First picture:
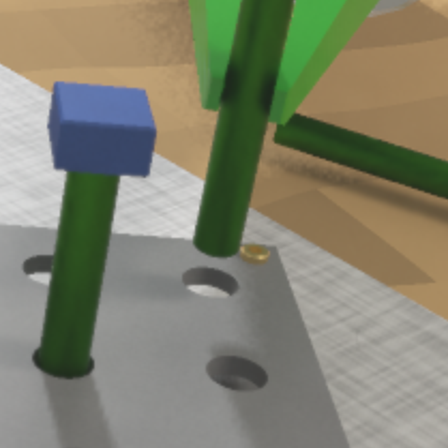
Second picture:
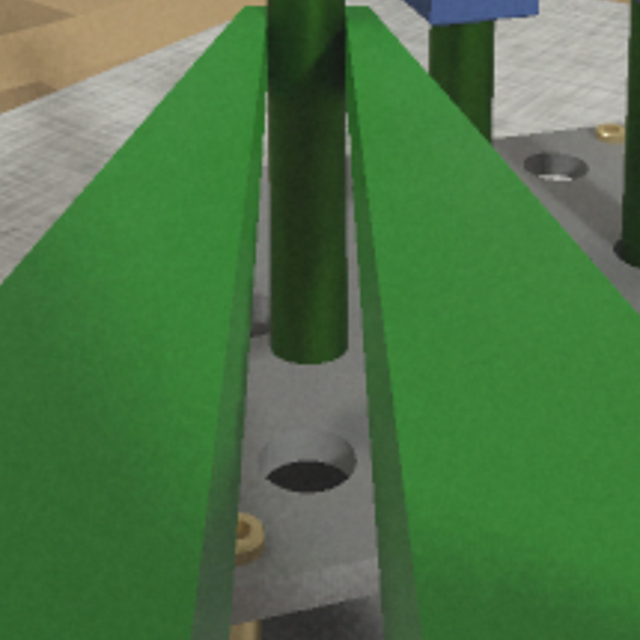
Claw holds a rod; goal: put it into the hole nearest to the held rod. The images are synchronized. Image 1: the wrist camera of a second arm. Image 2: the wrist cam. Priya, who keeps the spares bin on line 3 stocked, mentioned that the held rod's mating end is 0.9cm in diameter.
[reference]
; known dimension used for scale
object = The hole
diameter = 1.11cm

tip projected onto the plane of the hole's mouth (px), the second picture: (309, 433)
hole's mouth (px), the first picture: (210, 281)
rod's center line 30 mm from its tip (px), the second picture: (307, 88)
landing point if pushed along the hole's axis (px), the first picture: (206, 293)
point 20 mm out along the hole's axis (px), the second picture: (307, 294)
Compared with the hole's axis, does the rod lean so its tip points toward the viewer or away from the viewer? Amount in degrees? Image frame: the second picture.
toward, 6°
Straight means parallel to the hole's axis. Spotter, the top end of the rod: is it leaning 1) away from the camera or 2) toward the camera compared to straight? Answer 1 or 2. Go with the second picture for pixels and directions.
1
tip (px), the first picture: (216, 243)
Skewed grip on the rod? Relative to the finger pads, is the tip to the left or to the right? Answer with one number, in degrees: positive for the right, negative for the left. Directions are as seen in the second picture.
0
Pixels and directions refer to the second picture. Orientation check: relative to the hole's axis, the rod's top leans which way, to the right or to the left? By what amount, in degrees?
0°
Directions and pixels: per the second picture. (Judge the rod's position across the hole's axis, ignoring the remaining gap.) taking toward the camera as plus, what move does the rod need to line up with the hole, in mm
+4.7 mm
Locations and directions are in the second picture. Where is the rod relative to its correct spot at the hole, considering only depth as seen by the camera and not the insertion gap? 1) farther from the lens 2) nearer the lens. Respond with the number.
1
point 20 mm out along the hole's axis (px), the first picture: (229, 191)
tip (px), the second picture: (309, 345)
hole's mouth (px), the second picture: (307, 459)
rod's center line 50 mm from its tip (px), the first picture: (266, 7)
